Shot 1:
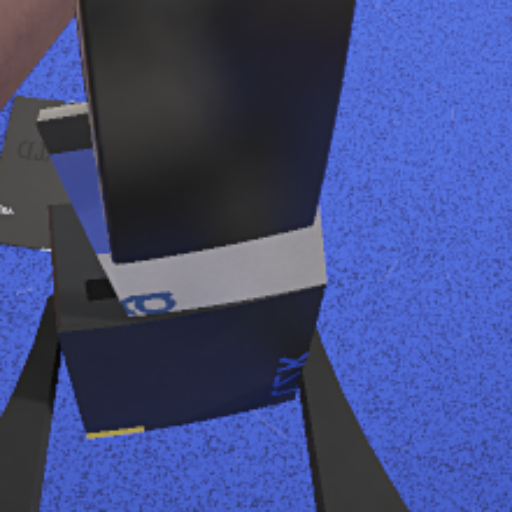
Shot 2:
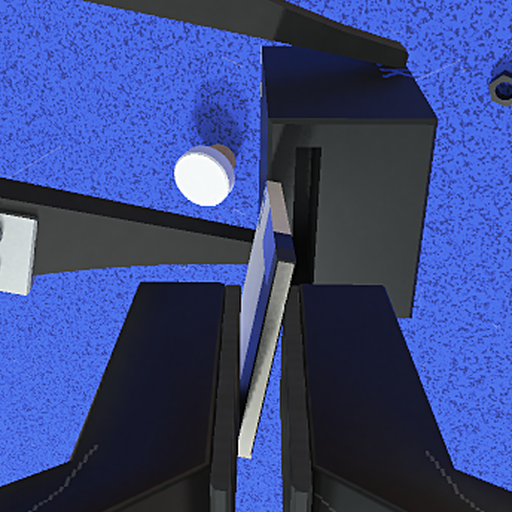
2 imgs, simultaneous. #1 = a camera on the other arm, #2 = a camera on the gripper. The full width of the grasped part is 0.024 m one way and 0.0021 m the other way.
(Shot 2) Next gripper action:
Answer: Swing the grasped part's rear end 12° further from the camera, pivoting on its leading end. Roll it 11° anticlockwise, as seen from its rear end. Move the grasped part 7.6 mm to the right and 2.9 mm nearer to the camera. Then slide it straight in.
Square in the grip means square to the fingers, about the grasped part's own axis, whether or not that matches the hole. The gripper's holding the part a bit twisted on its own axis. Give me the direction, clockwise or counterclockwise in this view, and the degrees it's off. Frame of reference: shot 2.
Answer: Clockwise, 11°
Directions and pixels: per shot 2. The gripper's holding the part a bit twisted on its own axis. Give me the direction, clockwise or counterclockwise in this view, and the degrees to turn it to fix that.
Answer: Counterclockwise, 11°
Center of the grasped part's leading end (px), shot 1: (226, 297)
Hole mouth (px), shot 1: (183, 277)
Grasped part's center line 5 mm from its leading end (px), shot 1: (219, 274)
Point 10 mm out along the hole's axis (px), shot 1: (183, 226)
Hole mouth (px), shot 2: (304, 224)
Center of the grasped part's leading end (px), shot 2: (257, 258)
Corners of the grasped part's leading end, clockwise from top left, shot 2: (266, 180), (280, 182), (247, 332), (234, 330)
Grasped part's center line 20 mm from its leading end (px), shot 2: (260, 316)
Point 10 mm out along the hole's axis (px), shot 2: (310, 261)
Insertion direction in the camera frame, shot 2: [-0.02, -0.46, 0.89]
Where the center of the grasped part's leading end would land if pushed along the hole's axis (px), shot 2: (256, 245)
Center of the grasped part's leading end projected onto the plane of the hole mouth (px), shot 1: (225, 313)
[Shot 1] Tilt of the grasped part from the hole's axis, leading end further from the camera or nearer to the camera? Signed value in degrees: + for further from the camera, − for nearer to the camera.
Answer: 3
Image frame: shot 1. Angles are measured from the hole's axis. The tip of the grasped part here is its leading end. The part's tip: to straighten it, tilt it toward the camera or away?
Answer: Toward, by 3°.
